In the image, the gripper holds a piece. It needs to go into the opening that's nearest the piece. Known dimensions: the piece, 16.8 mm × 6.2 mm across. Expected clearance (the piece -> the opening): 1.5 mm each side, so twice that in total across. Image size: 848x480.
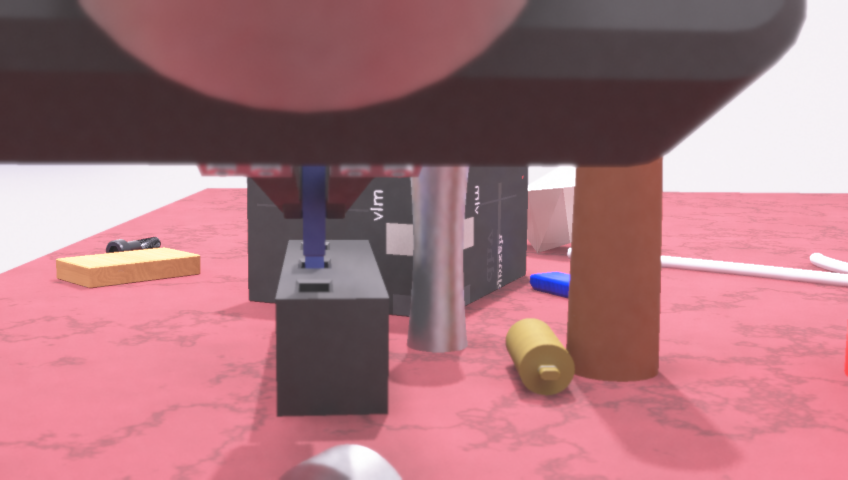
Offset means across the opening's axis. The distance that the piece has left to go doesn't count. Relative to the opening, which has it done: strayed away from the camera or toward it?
toward

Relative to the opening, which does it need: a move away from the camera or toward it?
away

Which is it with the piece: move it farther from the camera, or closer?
Move it farther from the camera, 11 mm.
